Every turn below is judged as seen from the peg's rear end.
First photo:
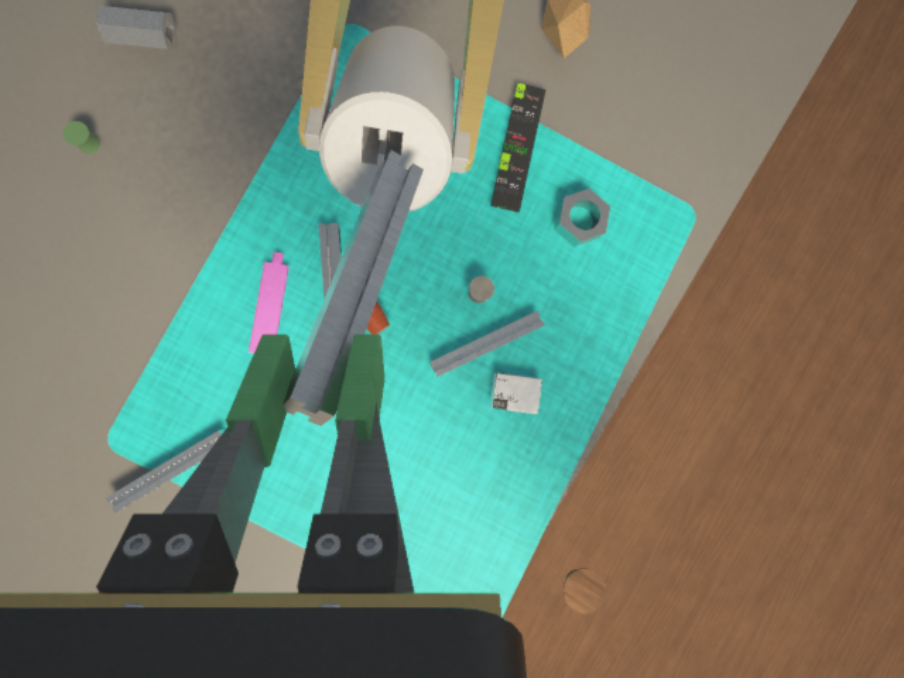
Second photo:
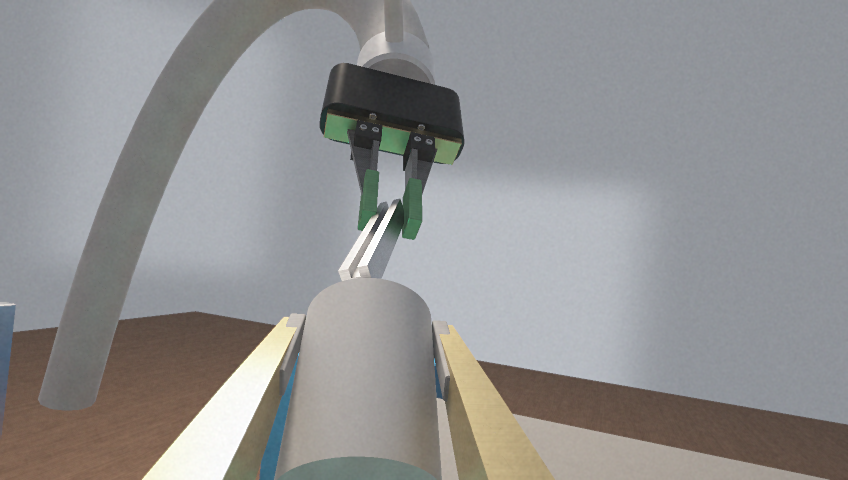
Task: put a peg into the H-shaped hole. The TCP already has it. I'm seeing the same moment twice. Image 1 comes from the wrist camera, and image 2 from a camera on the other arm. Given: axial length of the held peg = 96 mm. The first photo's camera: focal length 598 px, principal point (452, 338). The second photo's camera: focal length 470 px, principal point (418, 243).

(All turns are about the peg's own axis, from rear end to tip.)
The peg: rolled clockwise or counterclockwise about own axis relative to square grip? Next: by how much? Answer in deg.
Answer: Clockwise, 29 degrees

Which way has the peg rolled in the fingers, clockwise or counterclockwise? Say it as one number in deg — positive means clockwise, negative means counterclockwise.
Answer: 29
